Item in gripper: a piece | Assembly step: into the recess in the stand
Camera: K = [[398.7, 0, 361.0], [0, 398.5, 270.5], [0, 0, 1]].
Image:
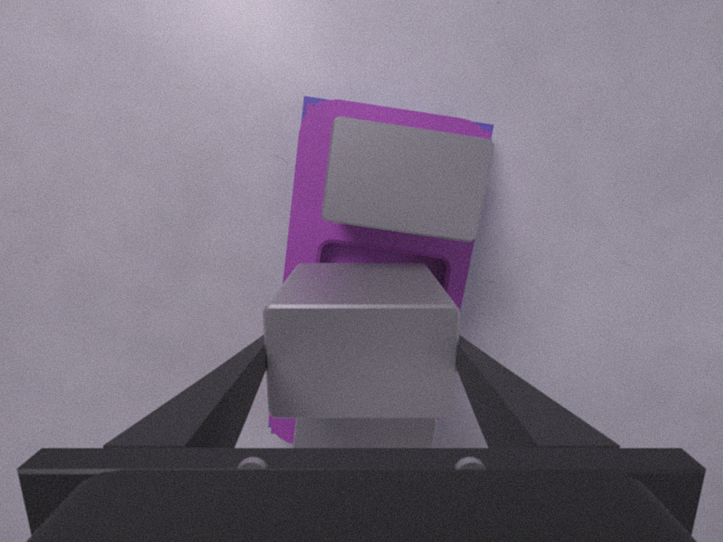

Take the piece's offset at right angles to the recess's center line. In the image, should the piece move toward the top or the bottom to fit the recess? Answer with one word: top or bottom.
bottom

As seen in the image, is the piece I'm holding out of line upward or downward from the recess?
upward

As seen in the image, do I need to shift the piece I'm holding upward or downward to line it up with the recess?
downward

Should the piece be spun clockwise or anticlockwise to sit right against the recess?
clockwise

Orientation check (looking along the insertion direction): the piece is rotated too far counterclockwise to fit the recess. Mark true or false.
True

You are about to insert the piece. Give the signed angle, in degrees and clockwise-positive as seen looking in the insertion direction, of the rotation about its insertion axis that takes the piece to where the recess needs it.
+8°

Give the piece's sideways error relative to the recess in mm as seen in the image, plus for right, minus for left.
-9 mm
